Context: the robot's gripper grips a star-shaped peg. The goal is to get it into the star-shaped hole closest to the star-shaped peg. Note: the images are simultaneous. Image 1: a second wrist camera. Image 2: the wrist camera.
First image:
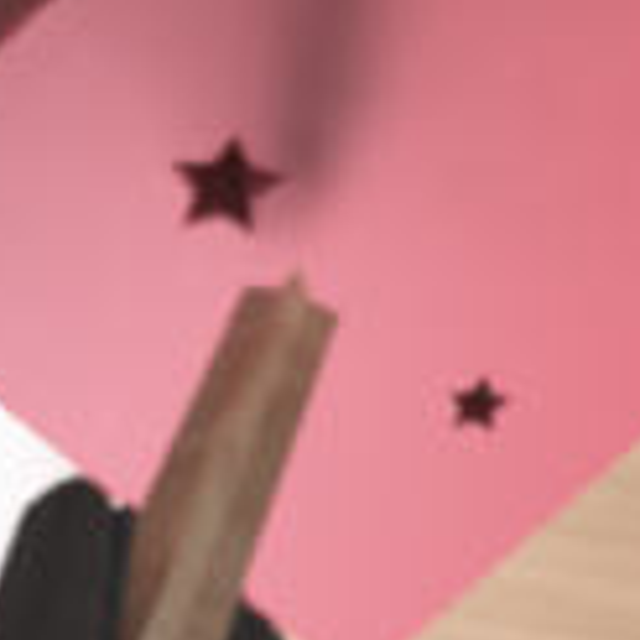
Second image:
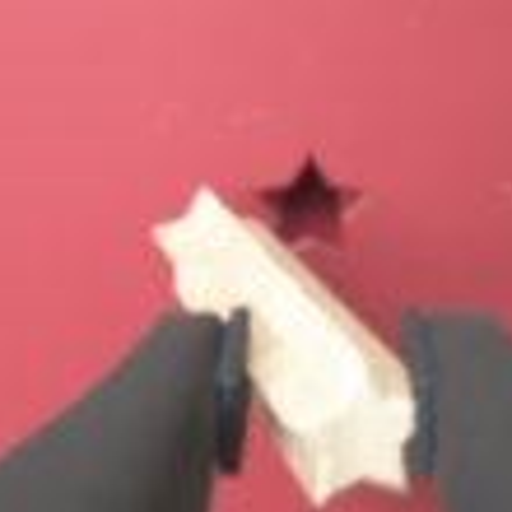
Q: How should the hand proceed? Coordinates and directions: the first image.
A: Swing the star-shaped peg's tail end 18 degrees right and 6 degrees away from the camera, pivoting on its tip. Move the star-shaped peg 5 mm left and 8 mm toward the camera. Then slide it straight in.
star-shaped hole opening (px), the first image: x=226, y=186
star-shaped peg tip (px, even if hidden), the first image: x=291, y=310
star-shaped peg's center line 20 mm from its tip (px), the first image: x=230, y=457
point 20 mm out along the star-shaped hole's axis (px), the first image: x=235, y=326
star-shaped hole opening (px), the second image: x=311, y=211
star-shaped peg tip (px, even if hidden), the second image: x=205, y=241
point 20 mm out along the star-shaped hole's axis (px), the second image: x=308, y=310
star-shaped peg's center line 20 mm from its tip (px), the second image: x=256, y=304
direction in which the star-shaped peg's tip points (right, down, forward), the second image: [-0.26, -0.29, 0.92]
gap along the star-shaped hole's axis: 9 mm
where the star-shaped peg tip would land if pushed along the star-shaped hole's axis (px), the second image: x=212, y=200
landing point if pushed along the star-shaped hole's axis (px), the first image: x=284, y=250
